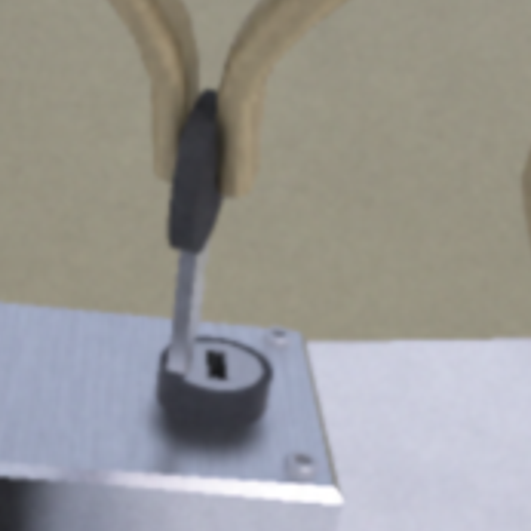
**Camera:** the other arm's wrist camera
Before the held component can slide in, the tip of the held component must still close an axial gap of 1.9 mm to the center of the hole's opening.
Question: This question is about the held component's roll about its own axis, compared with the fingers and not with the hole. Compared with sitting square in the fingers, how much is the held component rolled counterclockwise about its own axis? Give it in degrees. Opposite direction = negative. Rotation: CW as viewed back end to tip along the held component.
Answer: 0
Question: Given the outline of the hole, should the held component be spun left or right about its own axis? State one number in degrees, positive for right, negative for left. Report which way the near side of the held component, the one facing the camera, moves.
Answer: 16
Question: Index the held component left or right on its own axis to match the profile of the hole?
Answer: right
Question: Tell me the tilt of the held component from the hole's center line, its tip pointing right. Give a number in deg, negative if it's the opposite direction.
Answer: 1
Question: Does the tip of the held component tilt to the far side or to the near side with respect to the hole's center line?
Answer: far side
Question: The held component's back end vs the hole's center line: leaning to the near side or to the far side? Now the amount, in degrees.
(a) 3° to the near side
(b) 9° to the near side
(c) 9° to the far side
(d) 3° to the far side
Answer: b
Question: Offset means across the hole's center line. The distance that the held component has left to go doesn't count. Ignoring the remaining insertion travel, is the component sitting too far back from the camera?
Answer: No.
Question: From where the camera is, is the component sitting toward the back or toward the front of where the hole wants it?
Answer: front
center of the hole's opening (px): (216, 365)
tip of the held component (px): (181, 371)
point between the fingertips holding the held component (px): (206, 177)
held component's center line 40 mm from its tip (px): (208, 124)
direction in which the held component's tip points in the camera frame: [-0.11, 0.81, 0.58]
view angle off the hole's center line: 60°
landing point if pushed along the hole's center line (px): (179, 382)
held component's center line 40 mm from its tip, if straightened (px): (218, 106)
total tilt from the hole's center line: 9°
